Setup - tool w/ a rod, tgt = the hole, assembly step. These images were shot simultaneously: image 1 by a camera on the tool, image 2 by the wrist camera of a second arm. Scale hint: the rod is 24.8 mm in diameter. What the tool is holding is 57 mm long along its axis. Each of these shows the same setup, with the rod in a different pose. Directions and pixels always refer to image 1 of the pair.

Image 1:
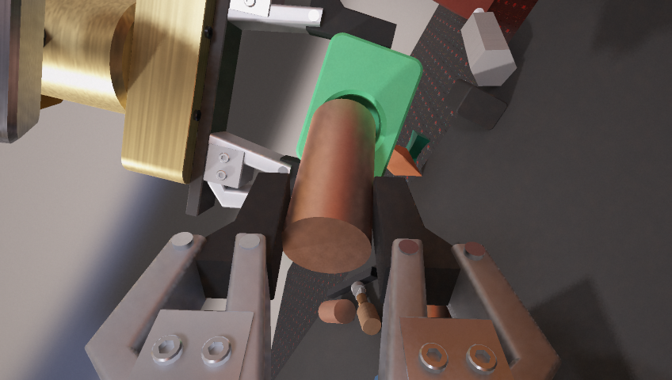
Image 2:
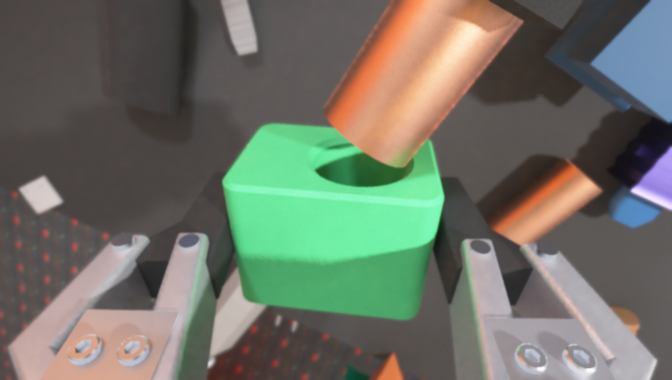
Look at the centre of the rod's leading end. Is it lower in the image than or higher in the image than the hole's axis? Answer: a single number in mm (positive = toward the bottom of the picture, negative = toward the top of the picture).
0.2

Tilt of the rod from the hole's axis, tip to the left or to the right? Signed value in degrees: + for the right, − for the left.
4

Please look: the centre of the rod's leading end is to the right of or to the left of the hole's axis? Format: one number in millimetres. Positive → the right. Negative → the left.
-3.1

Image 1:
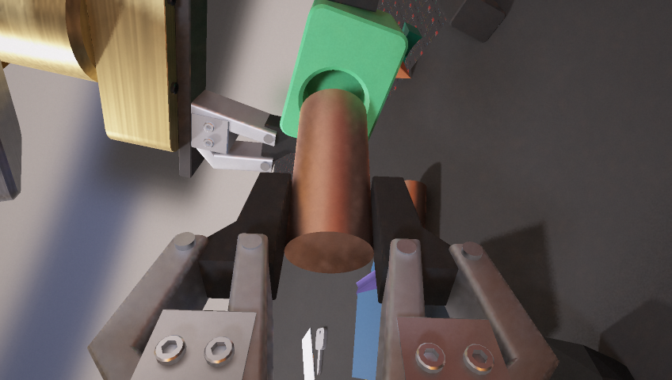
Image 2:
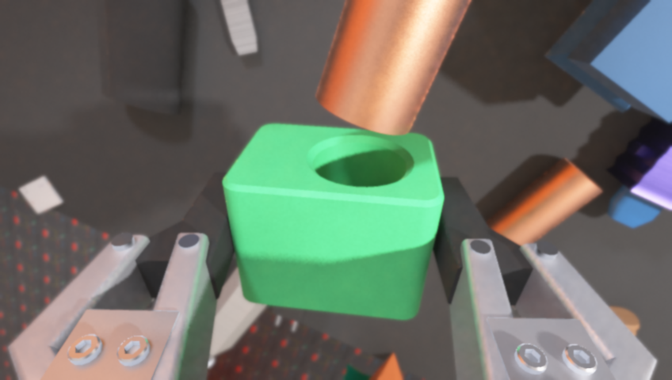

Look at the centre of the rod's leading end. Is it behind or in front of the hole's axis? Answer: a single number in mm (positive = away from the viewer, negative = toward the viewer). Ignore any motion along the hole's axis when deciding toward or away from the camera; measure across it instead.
0.0

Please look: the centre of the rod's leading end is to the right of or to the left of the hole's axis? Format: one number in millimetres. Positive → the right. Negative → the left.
0.0

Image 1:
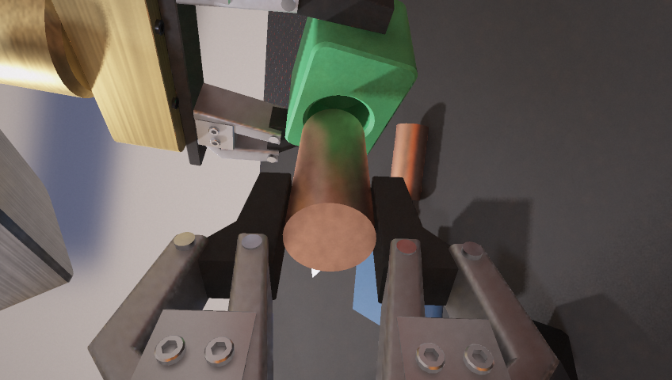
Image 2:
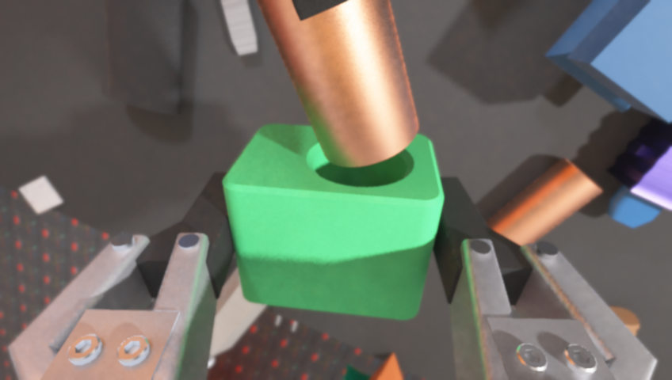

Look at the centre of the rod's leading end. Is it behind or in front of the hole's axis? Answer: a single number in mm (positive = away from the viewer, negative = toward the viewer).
1.4

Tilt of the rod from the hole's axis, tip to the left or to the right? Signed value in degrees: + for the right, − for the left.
0

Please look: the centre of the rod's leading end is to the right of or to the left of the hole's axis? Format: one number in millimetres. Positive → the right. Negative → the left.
-2.1

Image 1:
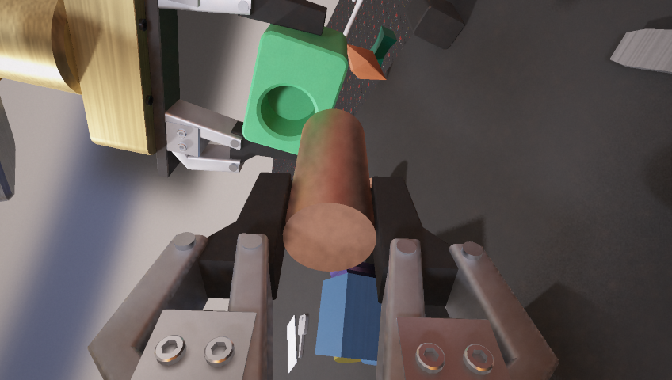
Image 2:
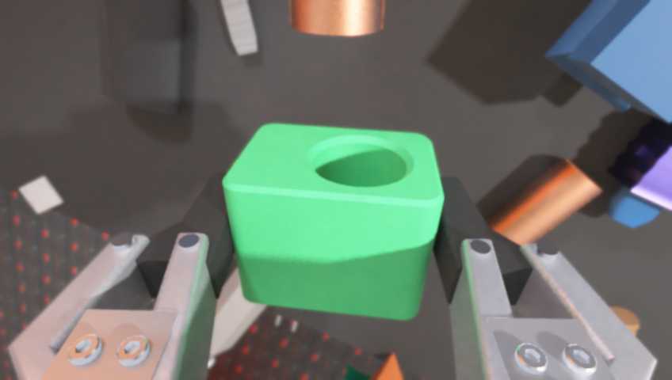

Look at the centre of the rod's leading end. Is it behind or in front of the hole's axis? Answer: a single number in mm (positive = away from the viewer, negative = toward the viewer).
-6.7

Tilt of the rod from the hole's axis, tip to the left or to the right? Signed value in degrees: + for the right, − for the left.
0

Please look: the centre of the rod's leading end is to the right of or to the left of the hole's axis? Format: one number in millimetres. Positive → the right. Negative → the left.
20.7

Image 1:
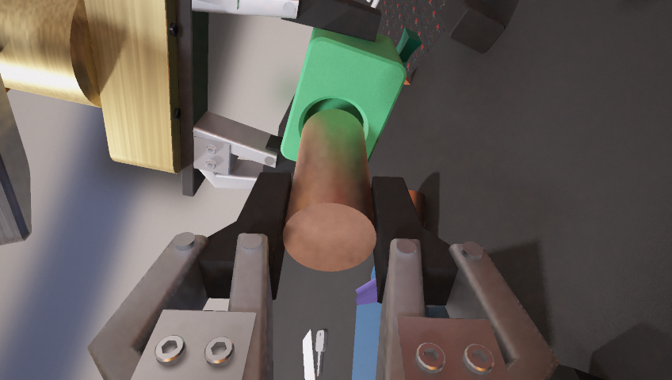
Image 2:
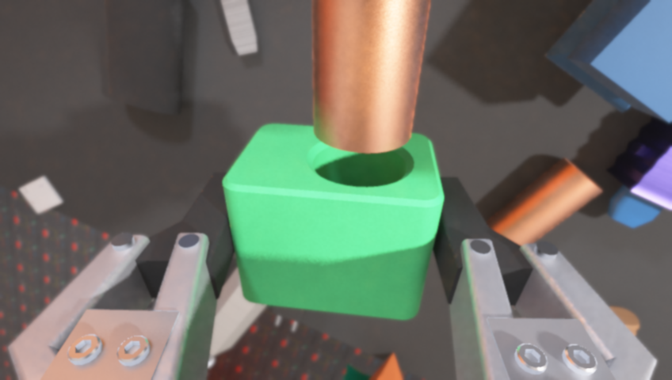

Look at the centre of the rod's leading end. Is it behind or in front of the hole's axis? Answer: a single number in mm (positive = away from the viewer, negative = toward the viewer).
0.0

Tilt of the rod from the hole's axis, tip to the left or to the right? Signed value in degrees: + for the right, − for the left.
0

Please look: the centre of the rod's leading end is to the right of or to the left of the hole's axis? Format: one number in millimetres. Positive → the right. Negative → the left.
0.0

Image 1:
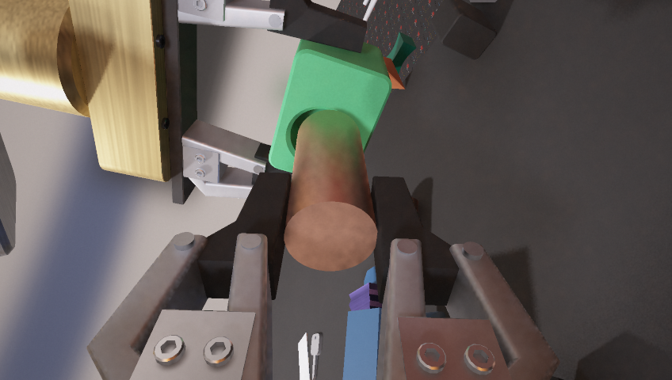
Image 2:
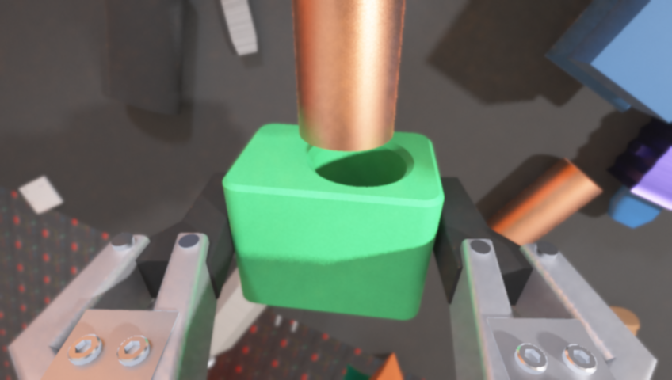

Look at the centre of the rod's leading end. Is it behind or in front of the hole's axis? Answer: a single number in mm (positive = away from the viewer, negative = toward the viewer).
-3.6

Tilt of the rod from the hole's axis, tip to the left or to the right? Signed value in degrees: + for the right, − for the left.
-2

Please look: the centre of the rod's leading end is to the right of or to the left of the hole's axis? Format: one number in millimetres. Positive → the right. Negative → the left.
3.4
